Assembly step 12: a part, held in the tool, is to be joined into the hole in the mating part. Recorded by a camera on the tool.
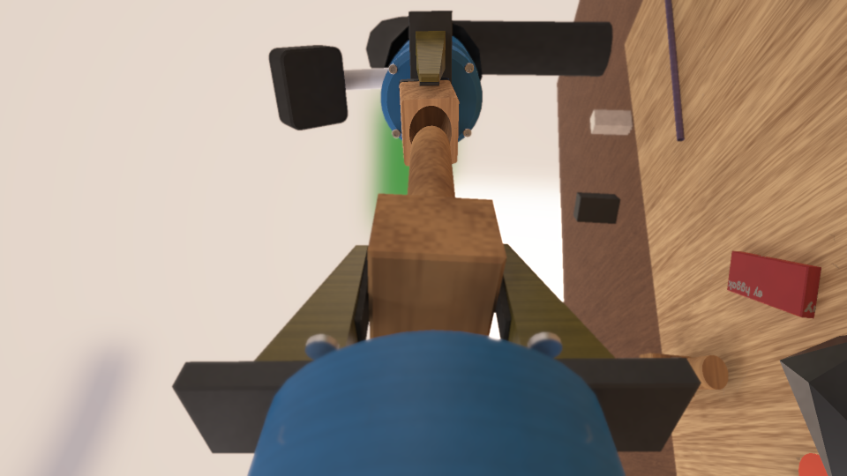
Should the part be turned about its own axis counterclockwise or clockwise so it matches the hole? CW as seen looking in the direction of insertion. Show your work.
Across its tip, its midline runs from [410, 150] to [450, 152]
Matched to the hole, that would run from [410, 152] to [450, 151]
So it's rolled about 4° clockwise
Answer: Counterclockwise
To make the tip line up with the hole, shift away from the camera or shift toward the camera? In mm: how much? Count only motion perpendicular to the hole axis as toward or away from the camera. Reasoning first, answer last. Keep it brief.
Tip at [430, 151], hole at [430, 133]
Gap along the axis ≈ 19.6 mm
Pushed straight in, it lands at [426, 133]
Its miss has a component of 1.3 px toward the camera
Scale that way ≈ 2.21 px/mm
Offset = 1.3 / 2.21 = 0.6 mm
Answer: Away, 0.6 mm
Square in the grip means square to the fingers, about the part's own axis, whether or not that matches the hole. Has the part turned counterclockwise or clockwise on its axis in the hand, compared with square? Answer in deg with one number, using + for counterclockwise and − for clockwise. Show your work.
Across its tip, its midline runs from [410, 150] to [450, 152]
Square in the fingers, that would run from [410, 152] to [450, 151]
So it's rolled about 4° clockwise
Answer: -4
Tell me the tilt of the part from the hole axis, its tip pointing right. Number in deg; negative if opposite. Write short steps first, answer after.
Tip at [430, 151]
50 mm back along its center line: [431, 222]
If it were straight, that would be at [445, 220]
The difference has a component of 14.0 px left
At about 3.36 px/mm, that's 14.0 / 3.36 = 4.2 mm
Its back end leans asin(4.2 / 50) = 5° that way, so its tip points right
Answer: 5
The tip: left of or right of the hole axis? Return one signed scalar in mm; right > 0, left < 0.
-1.7
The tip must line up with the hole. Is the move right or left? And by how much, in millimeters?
Right, 1.7 mm
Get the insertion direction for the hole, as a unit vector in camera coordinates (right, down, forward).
[-0.08, -0.57, 0.82]
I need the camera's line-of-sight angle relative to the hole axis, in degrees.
22°
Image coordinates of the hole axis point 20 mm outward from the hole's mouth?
[435, 152]
